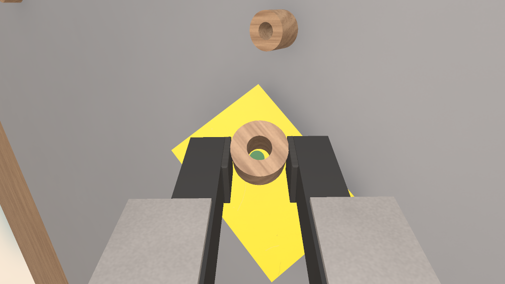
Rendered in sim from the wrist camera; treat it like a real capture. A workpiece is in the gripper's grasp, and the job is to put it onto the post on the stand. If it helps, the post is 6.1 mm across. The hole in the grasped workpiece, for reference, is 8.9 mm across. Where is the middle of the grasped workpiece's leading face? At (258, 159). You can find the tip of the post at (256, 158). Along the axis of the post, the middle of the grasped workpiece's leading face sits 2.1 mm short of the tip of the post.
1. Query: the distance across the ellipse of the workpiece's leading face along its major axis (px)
52
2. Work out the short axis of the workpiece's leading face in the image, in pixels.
50
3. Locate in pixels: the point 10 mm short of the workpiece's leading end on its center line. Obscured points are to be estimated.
(259, 152)
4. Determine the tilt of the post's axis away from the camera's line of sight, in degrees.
9.1
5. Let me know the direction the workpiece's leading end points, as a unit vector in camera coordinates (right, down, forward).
[0.01, 0.31, 0.95]
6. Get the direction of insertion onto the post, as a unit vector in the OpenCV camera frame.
[0.01, 0.20, 0.98]
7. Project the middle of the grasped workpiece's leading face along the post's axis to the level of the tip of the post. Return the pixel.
(258, 160)
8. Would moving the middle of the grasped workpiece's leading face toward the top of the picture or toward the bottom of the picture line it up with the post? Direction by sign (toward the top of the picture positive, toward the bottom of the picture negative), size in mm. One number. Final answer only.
1.0
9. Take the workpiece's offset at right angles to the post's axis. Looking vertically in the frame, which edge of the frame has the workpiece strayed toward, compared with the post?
The bottom edge
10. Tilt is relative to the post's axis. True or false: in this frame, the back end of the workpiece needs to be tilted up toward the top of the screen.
False
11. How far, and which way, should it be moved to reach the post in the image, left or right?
0.8 mm left
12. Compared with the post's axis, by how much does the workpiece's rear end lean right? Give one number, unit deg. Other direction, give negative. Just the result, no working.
0.4
